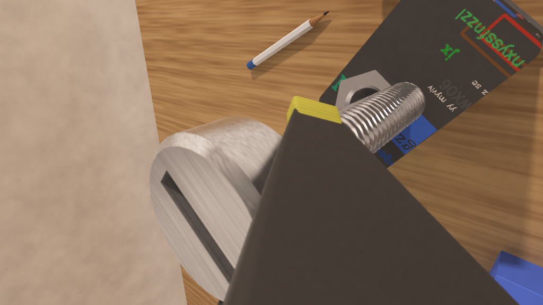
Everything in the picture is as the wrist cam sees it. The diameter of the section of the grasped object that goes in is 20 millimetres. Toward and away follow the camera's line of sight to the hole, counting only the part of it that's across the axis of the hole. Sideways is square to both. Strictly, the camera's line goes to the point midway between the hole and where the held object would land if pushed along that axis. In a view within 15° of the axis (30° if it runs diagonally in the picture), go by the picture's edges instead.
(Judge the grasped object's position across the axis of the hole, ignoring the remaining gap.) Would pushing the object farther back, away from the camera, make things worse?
No

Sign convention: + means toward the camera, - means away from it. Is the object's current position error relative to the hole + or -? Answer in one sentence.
The error is +.
